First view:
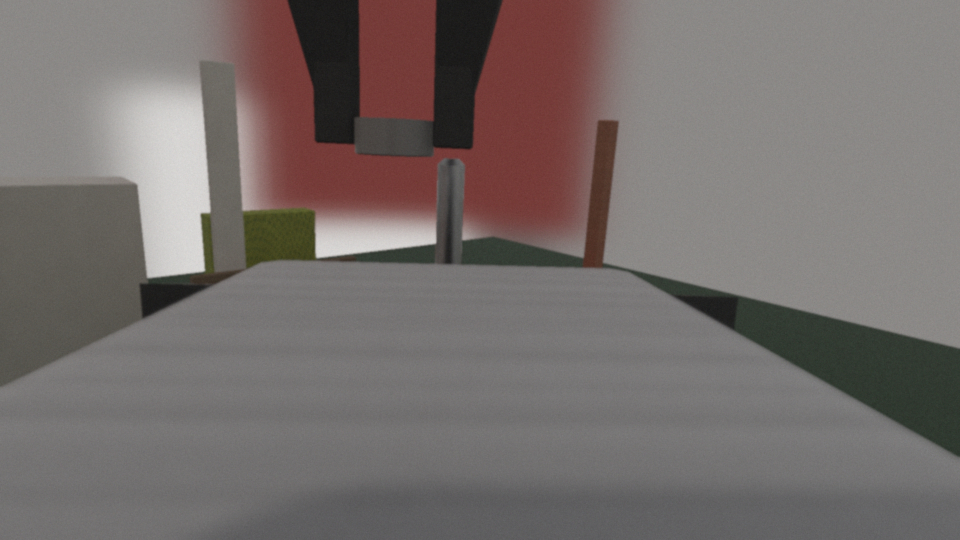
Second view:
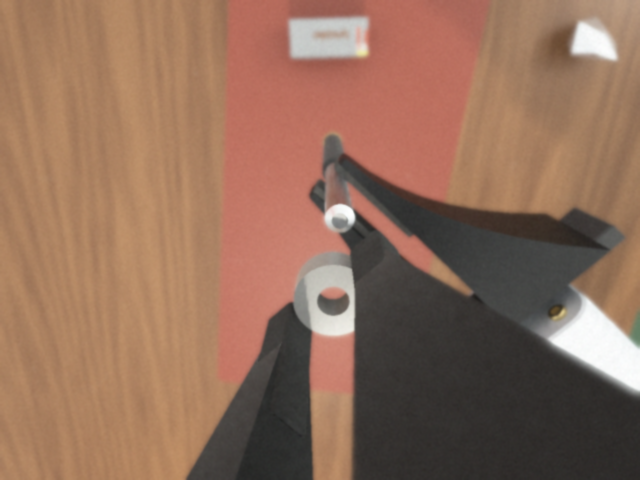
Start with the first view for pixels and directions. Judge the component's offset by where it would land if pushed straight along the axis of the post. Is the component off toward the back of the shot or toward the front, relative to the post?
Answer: Toward the front
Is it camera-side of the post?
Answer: Yes.
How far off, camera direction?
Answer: 8 mm too close to the camera.
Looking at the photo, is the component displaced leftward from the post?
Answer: Yes
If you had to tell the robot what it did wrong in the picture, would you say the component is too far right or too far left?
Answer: I'd say it's too far left.
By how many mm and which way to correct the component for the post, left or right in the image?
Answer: 13 mm right
